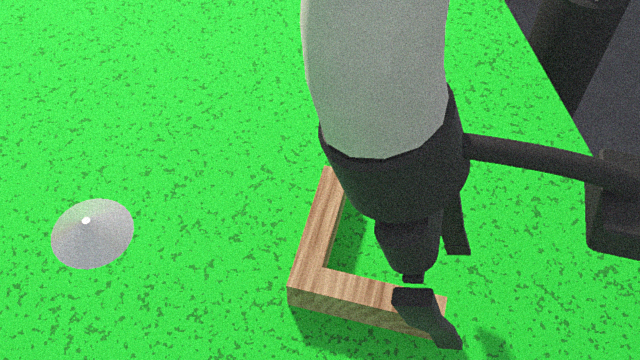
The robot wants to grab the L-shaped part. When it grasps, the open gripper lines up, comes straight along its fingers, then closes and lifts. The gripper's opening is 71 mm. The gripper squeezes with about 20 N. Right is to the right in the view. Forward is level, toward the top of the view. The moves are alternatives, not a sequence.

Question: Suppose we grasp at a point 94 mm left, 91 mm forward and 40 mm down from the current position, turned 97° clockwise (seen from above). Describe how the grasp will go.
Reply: It's held firmly, and lifts cleanly.

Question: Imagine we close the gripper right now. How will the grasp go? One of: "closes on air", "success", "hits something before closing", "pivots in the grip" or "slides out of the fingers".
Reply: closes on air

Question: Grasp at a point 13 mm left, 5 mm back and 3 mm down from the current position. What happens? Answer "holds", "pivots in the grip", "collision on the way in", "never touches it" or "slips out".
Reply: never touches it
